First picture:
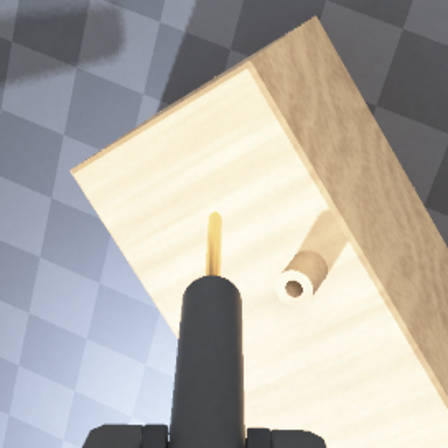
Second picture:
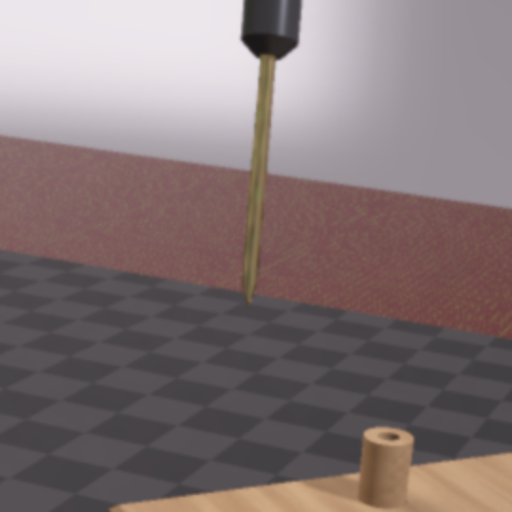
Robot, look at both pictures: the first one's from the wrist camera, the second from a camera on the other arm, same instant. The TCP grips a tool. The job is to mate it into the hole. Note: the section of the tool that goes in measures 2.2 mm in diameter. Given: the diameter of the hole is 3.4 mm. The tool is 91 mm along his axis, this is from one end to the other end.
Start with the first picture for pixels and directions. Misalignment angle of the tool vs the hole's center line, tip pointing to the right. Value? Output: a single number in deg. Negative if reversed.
-20
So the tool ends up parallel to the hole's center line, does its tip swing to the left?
No
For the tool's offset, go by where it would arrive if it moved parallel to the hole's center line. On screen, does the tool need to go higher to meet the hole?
No
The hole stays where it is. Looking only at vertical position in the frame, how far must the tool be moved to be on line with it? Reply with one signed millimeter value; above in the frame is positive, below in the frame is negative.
-21 mm
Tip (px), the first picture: (215, 211)
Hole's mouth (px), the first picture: (294, 288)
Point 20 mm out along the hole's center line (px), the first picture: (258, 336)
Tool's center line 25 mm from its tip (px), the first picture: (213, 272)
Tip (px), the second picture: (247, 306)
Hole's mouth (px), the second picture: (388, 436)
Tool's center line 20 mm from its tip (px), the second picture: (260, 156)
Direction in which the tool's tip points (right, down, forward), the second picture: [-0.08, 1.00, 0.05]
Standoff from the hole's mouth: 19 mm
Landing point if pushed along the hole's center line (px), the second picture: (239, 439)
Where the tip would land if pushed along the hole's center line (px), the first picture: (254, 174)
